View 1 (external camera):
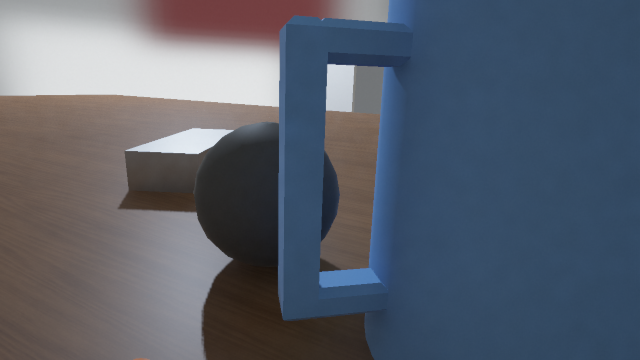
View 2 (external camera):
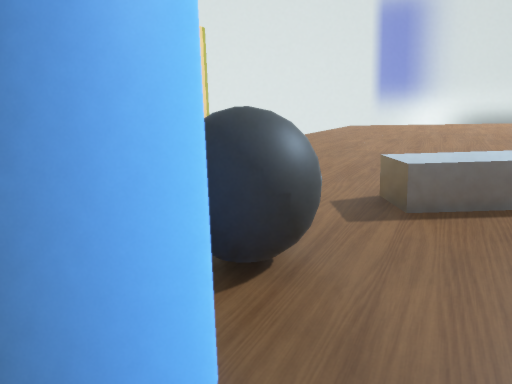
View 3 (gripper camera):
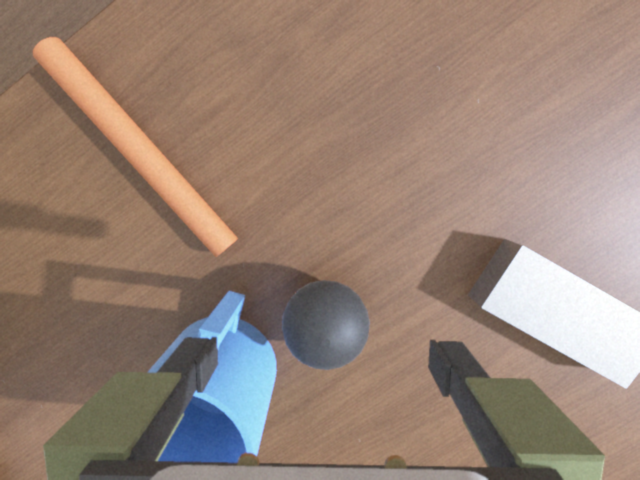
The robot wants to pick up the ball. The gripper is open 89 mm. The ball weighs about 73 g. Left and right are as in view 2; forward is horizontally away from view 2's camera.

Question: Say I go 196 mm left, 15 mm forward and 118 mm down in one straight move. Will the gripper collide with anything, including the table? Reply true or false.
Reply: false
